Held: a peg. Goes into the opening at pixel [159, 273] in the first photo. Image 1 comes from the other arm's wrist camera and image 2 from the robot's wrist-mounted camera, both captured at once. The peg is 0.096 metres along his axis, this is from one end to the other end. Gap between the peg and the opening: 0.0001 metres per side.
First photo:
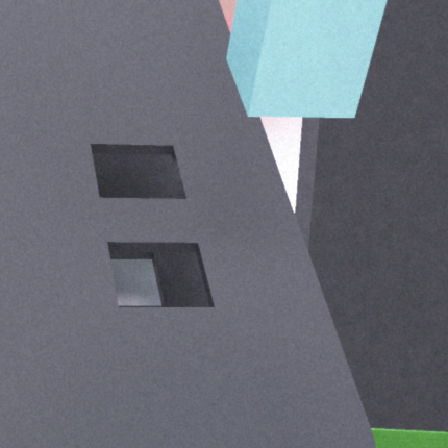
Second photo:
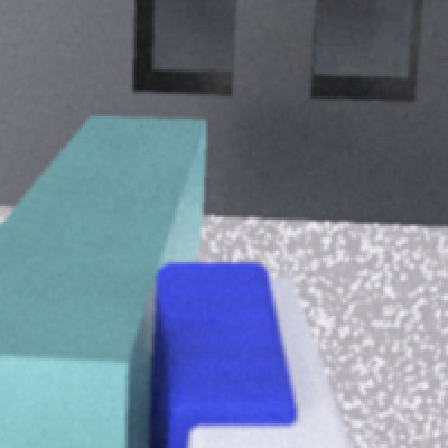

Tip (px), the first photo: (288, 87)
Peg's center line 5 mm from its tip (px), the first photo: (296, 51)
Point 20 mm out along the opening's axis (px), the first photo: (181, 162)
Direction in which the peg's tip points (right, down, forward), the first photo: [-0.10, 0.74, 0.67]
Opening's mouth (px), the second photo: (183, 43)
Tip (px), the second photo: (146, 175)
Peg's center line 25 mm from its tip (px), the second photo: (126, 218)
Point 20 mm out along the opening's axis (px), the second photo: (167, 61)
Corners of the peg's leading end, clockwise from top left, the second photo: (90, 116), (206, 119), (201, 233), (88, 229)
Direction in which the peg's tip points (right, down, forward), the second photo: [0.16, -0.29, 0.94]
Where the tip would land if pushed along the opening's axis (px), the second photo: (175, 129)
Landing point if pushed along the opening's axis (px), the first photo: (239, 277)
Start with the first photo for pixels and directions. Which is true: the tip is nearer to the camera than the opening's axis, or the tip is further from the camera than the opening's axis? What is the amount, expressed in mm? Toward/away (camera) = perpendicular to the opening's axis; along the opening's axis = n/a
Further, 3 mm
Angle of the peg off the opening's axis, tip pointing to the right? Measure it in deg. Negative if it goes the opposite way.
2
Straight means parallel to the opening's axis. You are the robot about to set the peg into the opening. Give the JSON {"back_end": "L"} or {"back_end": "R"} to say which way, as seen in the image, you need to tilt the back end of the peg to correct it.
{"back_end": "R"}
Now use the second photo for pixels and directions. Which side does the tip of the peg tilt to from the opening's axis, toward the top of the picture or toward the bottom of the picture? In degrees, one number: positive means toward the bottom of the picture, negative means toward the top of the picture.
1
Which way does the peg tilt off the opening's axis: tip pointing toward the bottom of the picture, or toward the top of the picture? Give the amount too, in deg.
Down, 1°
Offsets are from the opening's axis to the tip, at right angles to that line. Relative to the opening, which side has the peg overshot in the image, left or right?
Left
